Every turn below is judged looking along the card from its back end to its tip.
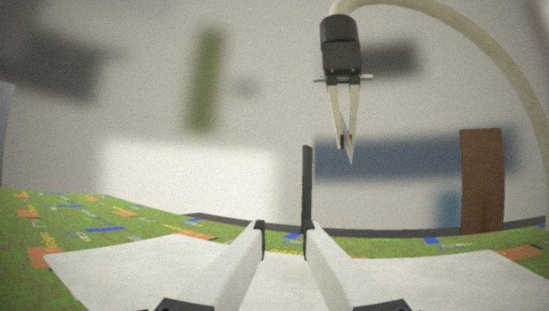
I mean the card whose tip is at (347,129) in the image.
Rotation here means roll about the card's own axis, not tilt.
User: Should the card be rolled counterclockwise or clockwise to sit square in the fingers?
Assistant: Counterclockwise
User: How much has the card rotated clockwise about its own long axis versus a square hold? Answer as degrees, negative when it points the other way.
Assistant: 18
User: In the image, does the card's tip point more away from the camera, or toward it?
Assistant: Toward
